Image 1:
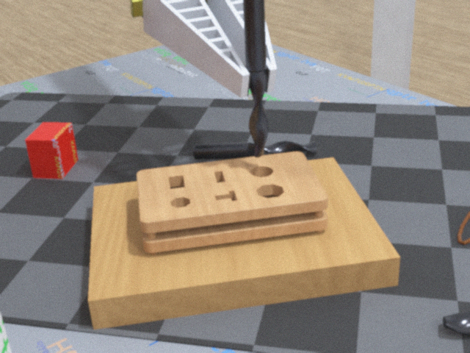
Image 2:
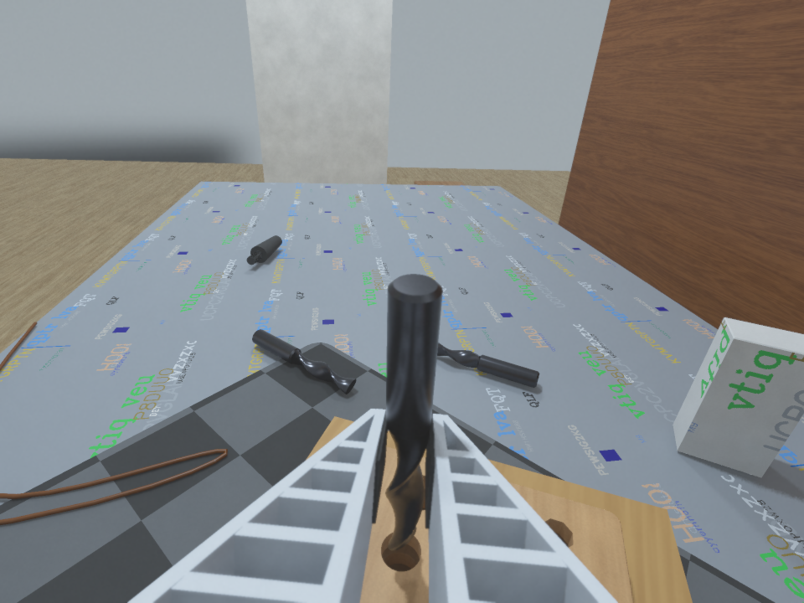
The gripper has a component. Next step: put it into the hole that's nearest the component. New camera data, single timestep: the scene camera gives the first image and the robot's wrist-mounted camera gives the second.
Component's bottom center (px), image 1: (259, 153)
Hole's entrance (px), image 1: (261, 171)
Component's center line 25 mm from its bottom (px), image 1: (258, 117)
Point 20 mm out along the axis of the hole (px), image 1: (260, 143)
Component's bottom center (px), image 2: (402, 536)
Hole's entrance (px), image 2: (401, 550)
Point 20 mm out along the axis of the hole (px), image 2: (404, 515)
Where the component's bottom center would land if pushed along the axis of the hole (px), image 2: (400, 556)
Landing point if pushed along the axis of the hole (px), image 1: (260, 170)
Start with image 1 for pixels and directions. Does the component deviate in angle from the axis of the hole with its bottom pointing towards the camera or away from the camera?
Towards
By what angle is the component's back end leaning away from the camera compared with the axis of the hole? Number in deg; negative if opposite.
3
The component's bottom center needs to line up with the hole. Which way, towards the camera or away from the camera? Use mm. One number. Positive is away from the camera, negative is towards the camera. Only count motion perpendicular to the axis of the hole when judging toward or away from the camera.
-2.1
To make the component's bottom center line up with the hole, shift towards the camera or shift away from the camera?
Towards
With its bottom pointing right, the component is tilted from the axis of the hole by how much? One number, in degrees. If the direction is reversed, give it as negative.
0
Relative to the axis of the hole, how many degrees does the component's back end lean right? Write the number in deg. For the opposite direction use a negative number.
0
